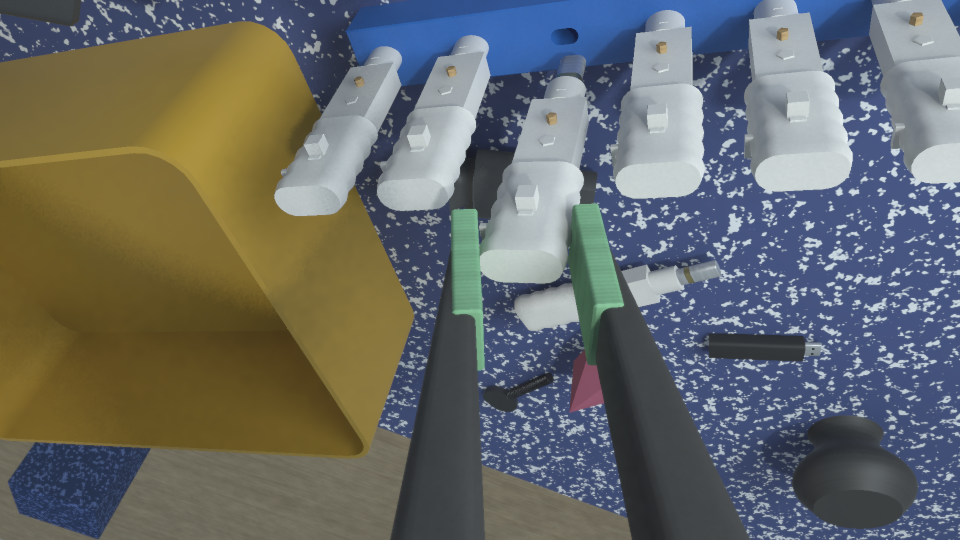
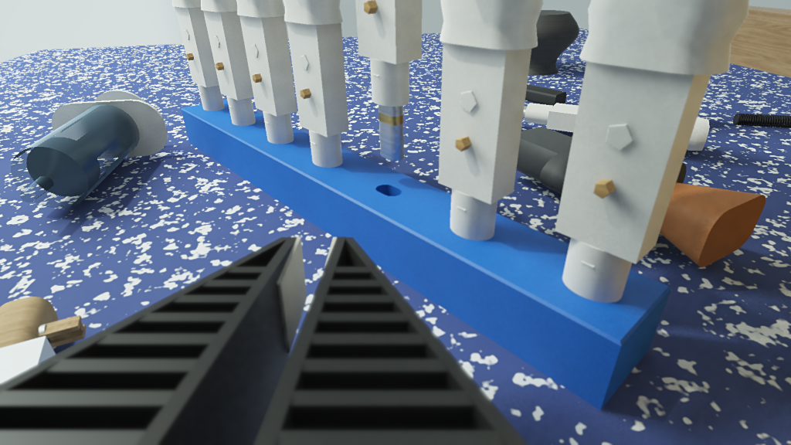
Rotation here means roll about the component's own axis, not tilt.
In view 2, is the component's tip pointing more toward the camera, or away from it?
Away
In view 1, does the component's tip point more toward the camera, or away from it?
Away
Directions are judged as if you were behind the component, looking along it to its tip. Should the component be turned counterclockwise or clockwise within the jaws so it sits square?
Clockwise
